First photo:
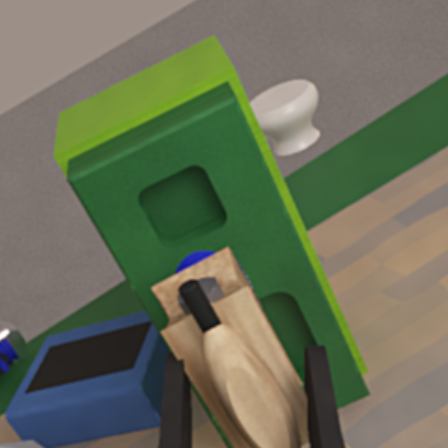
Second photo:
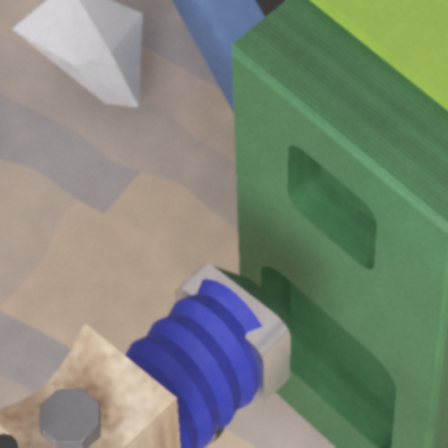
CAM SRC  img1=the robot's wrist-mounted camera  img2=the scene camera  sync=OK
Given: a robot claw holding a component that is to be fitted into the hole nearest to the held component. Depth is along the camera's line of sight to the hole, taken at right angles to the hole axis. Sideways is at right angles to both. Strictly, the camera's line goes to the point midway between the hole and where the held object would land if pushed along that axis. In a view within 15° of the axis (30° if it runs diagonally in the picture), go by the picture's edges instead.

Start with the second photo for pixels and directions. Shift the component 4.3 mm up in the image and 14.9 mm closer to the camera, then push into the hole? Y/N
No. Swing the component's rear end 2° up in the image and 3° farther from the camera, pivoting on its leading end. Then make that move, and push it straight in.
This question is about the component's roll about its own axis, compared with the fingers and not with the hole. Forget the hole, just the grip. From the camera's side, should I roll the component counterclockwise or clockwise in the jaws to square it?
clockwise
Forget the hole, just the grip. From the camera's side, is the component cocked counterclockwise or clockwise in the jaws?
counterclockwise
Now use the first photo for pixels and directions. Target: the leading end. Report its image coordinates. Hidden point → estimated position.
[209, 284]
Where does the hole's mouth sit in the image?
[183, 208]
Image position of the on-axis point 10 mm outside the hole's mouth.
[187, 225]
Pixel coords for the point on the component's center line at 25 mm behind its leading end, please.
[228, 333]
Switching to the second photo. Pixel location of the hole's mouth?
[331, 207]
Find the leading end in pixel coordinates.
[264, 304]
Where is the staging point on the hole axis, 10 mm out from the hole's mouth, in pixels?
[281, 250]
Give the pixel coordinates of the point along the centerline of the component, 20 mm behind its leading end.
[171, 393]
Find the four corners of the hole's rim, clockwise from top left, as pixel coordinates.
[288, 137], [377, 213], [373, 276], [287, 202]
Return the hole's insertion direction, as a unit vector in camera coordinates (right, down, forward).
[0.72, -0.58, 0.39]
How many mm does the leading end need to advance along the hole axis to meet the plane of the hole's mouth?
12.0 mm
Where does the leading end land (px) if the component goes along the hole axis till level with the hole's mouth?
[321, 254]
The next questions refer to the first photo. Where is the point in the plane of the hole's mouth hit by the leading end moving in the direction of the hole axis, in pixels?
[204, 262]
